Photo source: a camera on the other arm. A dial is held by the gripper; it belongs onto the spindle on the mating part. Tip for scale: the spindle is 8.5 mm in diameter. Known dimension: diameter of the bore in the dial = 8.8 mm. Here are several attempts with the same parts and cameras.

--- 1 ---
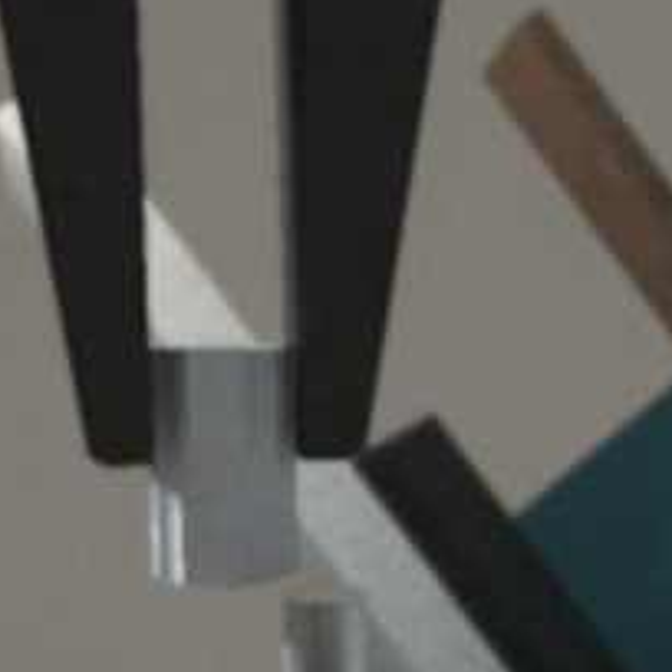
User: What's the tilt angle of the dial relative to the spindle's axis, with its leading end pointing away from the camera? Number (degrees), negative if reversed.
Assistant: 0
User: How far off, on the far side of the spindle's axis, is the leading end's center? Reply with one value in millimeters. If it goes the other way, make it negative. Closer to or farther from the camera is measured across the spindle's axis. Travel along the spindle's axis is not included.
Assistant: 4.0
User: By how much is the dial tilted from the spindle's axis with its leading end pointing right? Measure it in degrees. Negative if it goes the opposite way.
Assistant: 0
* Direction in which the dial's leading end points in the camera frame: [0.01, 0.99, 0.14]

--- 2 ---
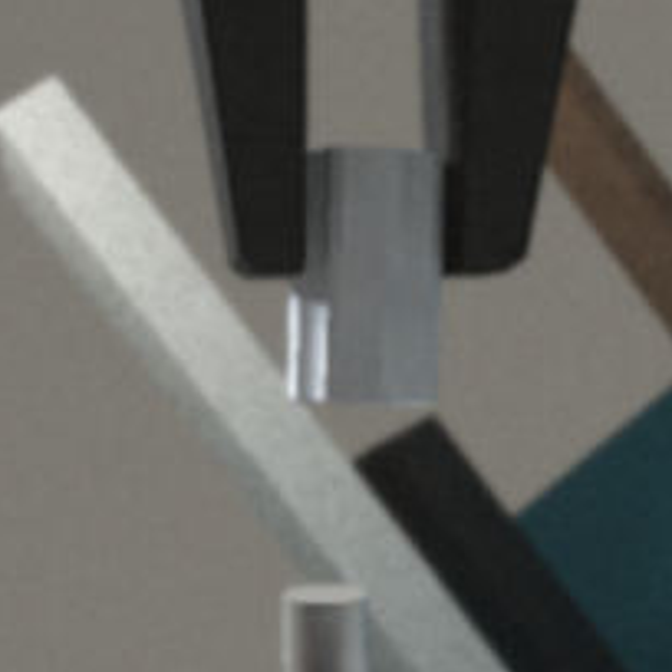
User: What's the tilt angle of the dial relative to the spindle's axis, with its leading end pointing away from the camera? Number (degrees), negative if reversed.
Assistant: 0
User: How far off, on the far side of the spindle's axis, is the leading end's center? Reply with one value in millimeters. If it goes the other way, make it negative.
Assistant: 0.9
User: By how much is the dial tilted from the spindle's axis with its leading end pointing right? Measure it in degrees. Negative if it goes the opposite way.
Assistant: -2
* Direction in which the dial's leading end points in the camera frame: [-0.03, 0.99, 0.14]

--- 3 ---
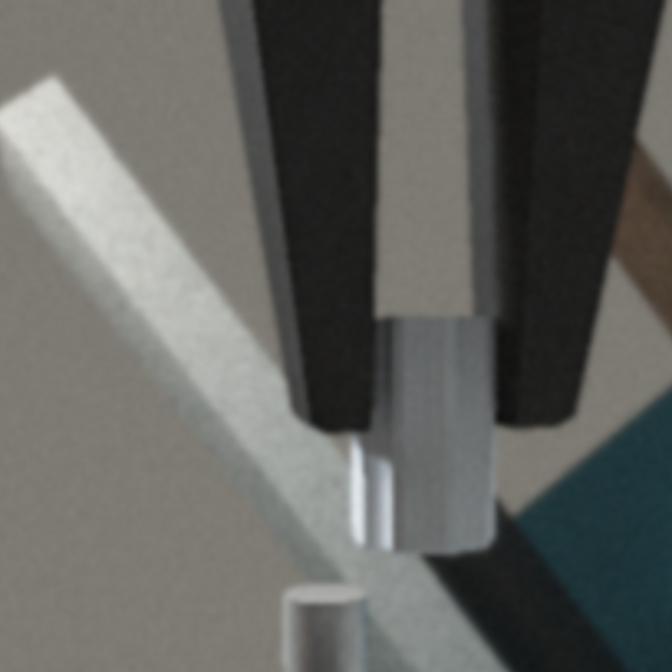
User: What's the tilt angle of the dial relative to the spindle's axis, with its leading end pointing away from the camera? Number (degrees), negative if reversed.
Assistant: 0
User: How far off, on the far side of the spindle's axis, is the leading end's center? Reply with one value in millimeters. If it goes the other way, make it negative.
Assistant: 5.7
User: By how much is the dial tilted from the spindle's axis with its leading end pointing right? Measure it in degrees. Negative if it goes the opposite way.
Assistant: 0
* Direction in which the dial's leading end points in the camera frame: [0.01, 0.99, 0.14]

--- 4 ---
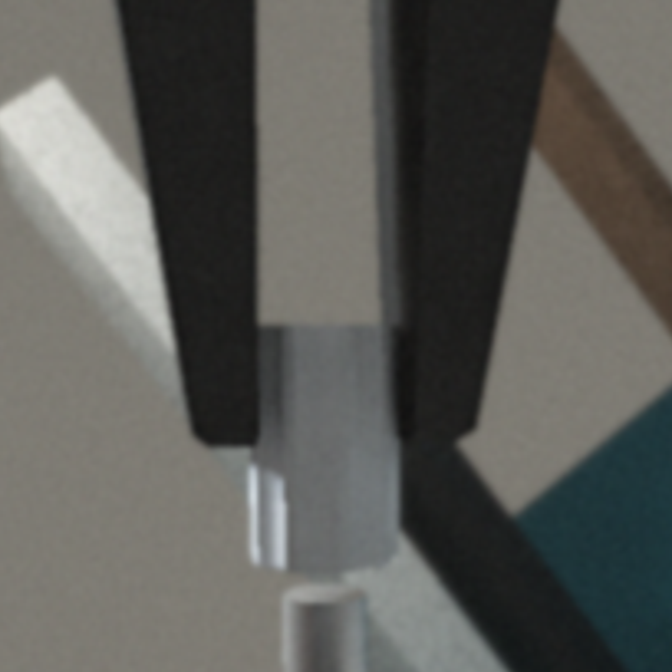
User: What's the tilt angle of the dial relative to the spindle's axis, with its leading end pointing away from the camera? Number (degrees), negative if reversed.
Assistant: 0
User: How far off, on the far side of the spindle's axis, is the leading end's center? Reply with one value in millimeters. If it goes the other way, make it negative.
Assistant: 0.0
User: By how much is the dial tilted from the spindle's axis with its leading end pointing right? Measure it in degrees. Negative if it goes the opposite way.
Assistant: 0
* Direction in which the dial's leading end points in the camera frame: [0.01, 0.99, 0.14]

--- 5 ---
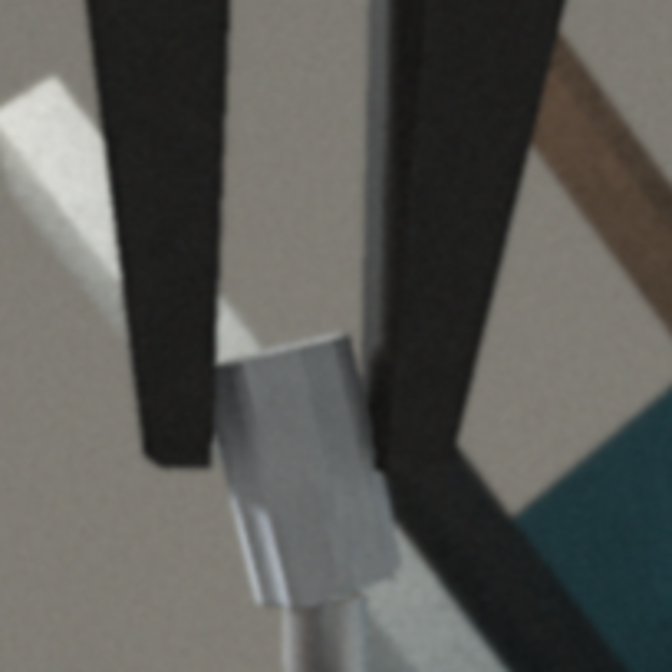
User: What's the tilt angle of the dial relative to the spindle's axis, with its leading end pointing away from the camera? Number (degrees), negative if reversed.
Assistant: 2
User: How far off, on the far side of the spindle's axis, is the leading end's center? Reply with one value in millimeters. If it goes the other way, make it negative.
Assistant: -2.7
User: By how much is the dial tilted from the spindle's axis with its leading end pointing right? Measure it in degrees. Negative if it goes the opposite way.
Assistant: 13
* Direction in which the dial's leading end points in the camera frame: [0.23, 0.96, 0.17]

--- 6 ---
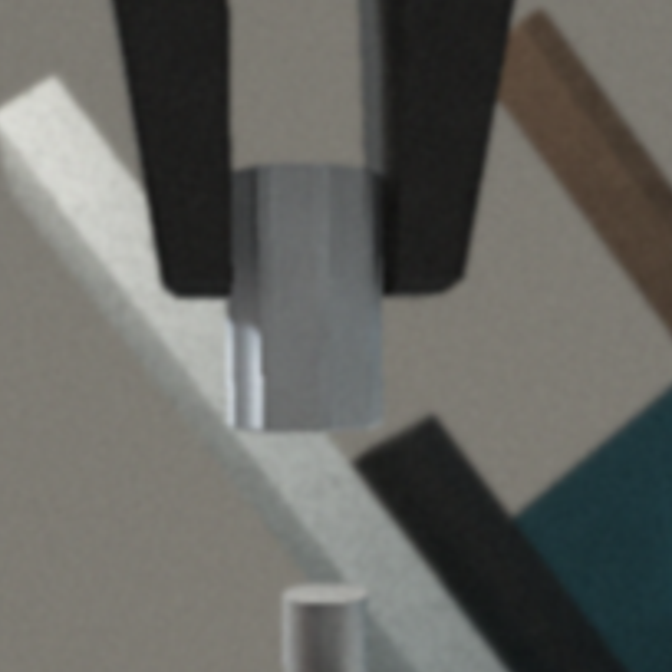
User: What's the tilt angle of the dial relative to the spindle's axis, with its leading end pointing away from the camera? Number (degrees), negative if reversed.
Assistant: 0
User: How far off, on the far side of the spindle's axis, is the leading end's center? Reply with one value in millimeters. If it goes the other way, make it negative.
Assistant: -3.8
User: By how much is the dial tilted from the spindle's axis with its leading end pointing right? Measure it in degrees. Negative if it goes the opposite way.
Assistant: 0
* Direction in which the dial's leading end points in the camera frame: [0.02, 0.99, 0.14]

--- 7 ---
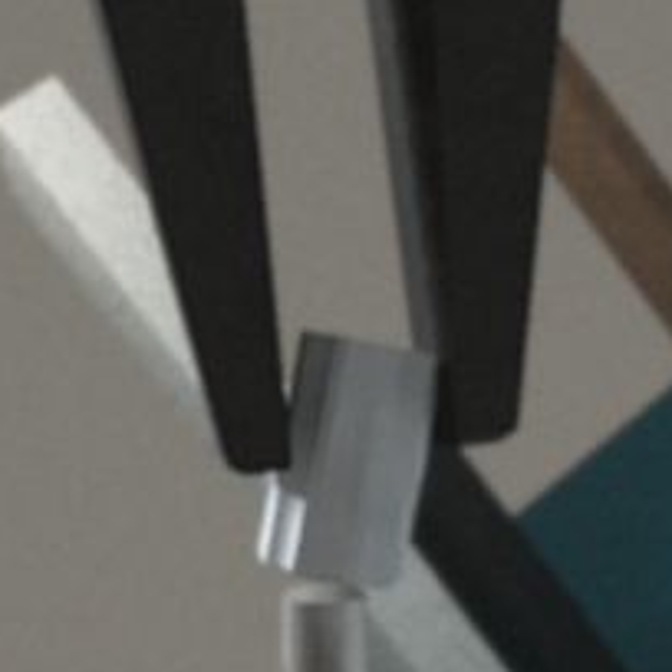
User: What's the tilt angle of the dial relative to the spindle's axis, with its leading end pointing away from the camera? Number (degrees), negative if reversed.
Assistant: -2
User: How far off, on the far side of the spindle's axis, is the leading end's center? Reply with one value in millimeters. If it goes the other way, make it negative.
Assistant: 1.9
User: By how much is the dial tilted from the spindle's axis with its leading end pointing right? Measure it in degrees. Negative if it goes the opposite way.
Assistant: -12
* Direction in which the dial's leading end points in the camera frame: [-0.19, 0.98, 0.10]

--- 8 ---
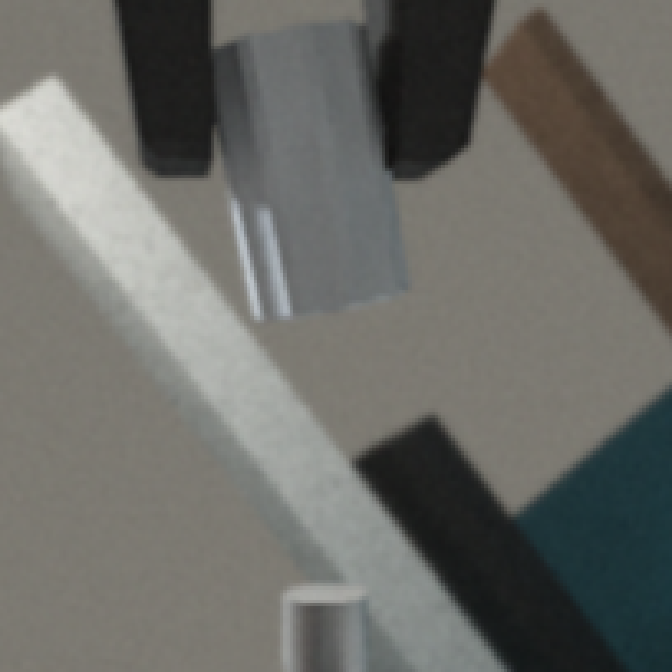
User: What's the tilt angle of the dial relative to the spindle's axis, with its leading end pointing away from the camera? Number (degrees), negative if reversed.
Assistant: 7
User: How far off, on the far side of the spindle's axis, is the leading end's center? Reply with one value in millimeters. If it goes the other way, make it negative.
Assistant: -5.0
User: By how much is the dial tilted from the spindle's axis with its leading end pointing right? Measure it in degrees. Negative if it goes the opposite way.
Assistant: 10
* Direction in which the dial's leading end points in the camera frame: [0.19, 0.95, 0.25]
